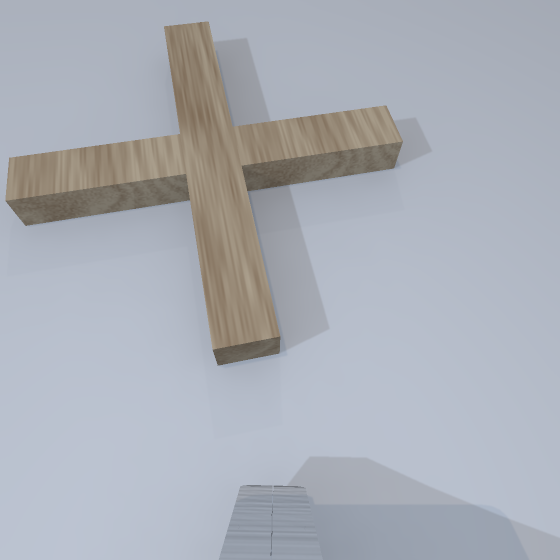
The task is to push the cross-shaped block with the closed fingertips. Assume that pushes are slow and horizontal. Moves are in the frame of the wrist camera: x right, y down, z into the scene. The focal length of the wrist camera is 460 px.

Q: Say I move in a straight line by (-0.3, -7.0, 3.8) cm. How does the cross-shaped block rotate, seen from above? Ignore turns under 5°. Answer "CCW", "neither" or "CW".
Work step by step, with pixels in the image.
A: The push goes from (272, 505) to (264, 221).
In the image, it goes mostly up.
The center of mass is at (212, 163).
The push's line passes right of the center of mass.
Pushing up, right of the center of mass, turns it counterclockwise.
Answer: CCW
